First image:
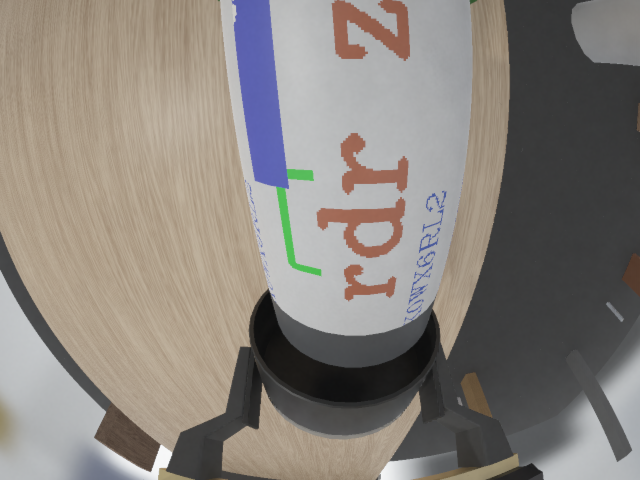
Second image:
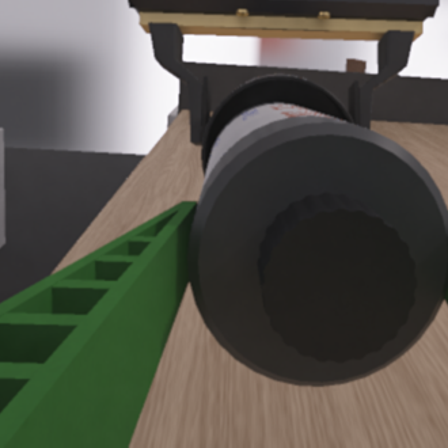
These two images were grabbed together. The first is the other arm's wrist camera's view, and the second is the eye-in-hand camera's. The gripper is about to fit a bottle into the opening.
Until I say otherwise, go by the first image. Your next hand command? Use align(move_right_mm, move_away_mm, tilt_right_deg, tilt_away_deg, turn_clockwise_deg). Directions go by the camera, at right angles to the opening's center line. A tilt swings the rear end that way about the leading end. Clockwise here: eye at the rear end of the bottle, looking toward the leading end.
align(-1.6, -4.3, 4, 3, 0)
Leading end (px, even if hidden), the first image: [353, 304]
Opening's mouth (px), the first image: [346, 317]
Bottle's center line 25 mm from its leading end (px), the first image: [354, 238]
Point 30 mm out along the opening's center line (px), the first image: [353, 232]
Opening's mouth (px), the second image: [281, 155]
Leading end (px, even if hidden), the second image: [274, 166]
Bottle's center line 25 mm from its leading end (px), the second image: [281, 178]
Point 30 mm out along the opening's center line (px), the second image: [283, 171]
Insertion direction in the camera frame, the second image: [-0.04, -0.11, 0.99]
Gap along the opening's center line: 2 mm
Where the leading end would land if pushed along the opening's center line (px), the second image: [274, 165]
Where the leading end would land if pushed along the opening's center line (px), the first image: [352, 308]
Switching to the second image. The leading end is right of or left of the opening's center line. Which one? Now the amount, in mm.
2 mm left
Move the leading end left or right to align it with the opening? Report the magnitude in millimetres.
2 mm right
